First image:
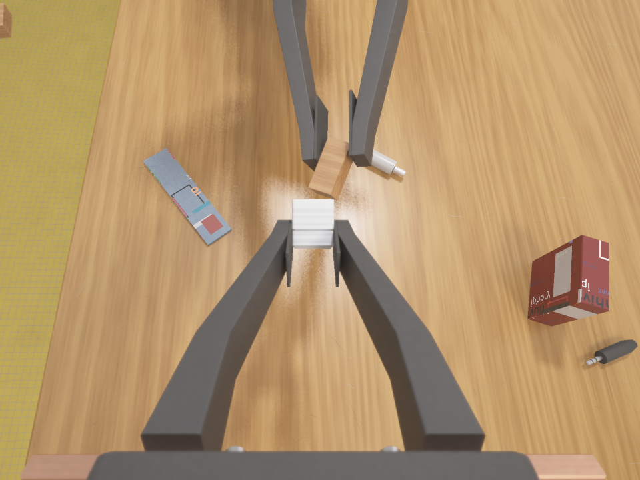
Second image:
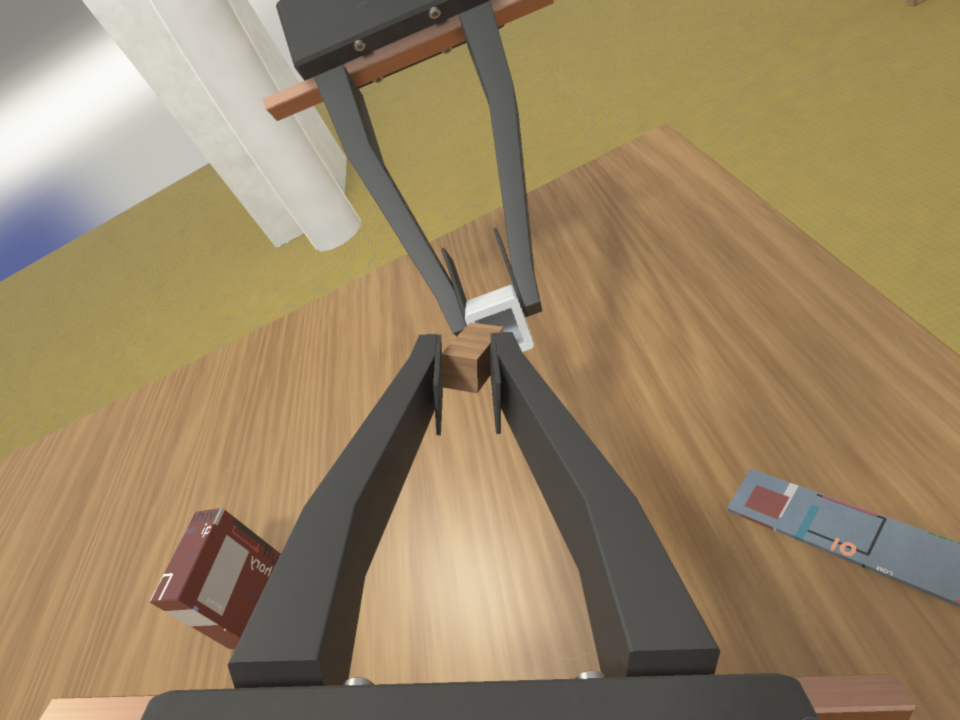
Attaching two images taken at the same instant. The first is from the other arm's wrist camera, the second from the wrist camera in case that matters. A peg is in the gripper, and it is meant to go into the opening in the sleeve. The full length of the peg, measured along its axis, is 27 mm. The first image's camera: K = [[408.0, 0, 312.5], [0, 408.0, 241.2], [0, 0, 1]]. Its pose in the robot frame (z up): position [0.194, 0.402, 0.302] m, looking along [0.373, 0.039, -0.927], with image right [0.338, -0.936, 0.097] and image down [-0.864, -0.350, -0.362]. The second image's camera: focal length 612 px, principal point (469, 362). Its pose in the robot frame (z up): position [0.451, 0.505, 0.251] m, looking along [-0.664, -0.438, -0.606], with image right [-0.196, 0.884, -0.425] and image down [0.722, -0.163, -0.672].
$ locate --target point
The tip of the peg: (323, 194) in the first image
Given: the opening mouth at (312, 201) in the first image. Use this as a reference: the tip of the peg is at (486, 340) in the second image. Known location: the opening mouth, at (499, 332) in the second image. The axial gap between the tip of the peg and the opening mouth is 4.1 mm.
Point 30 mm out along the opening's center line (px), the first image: (312, 143)
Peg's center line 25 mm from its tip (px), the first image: (341, 148)
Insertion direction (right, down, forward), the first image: [0.00, 1.00, -0.02]
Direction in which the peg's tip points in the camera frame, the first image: [-0.37, 0.93, -0.01]
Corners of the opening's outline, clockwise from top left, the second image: (474, 321), (511, 308), (524, 343), (488, 355)
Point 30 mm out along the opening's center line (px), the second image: (503, 359)
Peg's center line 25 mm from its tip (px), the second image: (461, 370)
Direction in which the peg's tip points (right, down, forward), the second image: [0.35, -0.43, 0.83]
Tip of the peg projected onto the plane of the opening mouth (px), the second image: (486, 337)
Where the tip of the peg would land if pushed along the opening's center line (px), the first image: (323, 201)
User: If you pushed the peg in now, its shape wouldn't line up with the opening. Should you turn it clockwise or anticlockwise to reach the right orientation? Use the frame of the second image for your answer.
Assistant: Turn it anticlockwise.
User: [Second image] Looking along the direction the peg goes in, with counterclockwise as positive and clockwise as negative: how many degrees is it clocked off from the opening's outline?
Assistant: -21.0°
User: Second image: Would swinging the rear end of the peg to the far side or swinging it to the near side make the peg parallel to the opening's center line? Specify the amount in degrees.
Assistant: Near side, 5.3°
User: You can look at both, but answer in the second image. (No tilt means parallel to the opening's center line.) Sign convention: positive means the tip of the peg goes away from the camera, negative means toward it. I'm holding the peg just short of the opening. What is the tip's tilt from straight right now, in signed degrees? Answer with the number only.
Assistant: -5.3
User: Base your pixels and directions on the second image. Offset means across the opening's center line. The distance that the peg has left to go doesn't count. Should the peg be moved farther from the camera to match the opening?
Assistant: No
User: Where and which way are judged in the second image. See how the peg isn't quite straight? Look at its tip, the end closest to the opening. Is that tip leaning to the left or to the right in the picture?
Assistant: Right
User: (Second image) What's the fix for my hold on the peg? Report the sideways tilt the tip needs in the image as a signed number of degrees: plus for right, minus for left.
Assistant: -21.0°
